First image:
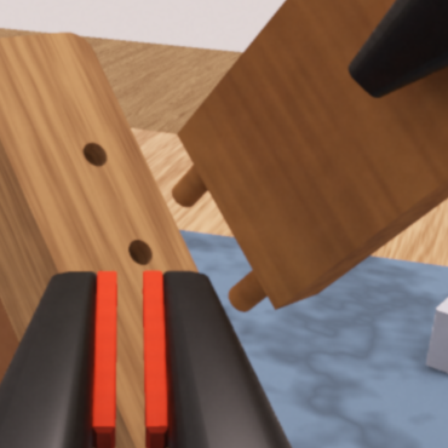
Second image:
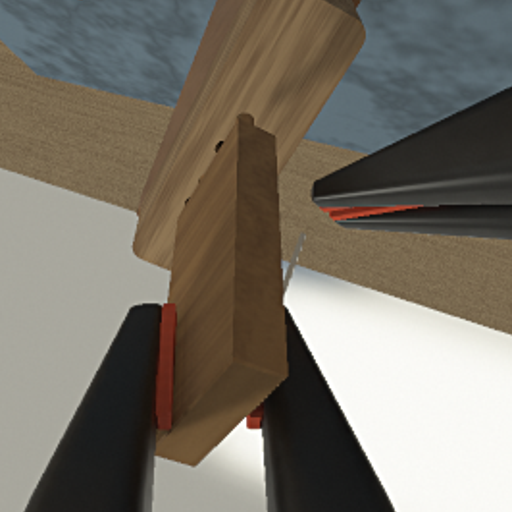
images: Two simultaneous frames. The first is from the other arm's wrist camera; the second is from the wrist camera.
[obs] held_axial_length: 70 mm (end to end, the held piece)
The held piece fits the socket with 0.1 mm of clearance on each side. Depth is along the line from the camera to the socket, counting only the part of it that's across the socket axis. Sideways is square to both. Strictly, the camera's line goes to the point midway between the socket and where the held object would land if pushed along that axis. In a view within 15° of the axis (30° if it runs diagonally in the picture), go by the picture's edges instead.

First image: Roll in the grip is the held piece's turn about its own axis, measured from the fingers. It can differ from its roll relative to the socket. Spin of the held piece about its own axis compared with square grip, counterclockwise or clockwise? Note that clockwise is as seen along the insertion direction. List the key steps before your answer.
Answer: Across its tip, its midline runs from (176,186) to (245,312)
Square in the fingers, that would run from (154,199) to (265,297)
So it's rolled about 27° clockwise
So: clockwise
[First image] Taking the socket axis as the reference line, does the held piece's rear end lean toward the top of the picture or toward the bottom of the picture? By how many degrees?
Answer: 6° up
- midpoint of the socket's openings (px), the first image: (117,202)
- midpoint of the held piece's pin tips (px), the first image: (209,248)
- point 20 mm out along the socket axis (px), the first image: (183,142)
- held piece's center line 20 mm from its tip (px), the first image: (283,177)
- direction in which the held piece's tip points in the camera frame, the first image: [-0.42, 0.46, 0.78]
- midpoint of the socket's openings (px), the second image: (207,177)
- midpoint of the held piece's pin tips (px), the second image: (225,151)
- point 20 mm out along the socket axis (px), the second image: (204,221)
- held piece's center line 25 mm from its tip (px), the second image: (221,222)
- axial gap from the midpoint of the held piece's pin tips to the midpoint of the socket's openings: 12.8 mm
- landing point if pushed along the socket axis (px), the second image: (226,126)
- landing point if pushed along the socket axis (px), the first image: (165,279)
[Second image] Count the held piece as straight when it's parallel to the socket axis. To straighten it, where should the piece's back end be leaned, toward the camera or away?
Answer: It should be leaned toward the camera.
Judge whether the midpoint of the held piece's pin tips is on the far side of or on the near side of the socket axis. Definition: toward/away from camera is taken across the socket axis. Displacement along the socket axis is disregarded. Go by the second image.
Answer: near side
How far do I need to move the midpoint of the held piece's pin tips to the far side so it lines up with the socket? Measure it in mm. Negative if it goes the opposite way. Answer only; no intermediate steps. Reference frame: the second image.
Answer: 14.3
